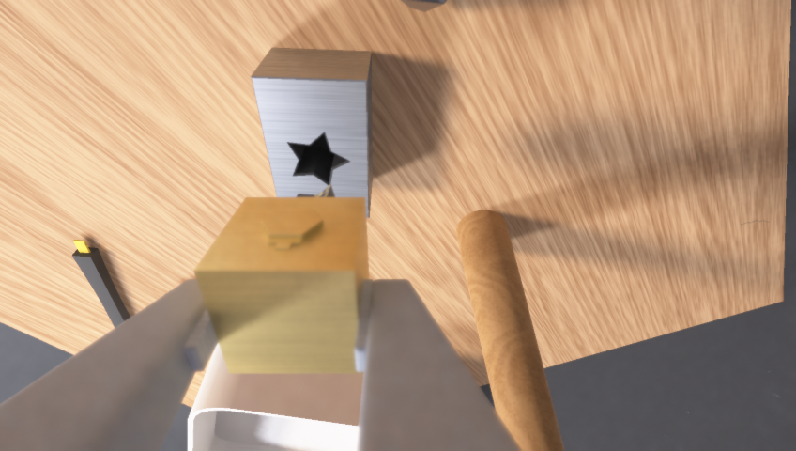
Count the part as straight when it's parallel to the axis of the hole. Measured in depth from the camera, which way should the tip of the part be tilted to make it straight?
Toward the camera

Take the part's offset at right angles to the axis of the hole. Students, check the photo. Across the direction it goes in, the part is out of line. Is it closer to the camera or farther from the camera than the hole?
Closer

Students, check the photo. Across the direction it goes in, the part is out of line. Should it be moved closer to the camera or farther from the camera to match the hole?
Farther

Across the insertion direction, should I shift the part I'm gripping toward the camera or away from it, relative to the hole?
I should shift it away from the camera.

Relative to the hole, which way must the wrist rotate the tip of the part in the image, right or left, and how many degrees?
Left, 3.3 degrees

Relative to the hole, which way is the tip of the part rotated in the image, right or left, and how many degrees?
Right, 3.3 degrees

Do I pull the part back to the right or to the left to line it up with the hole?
left
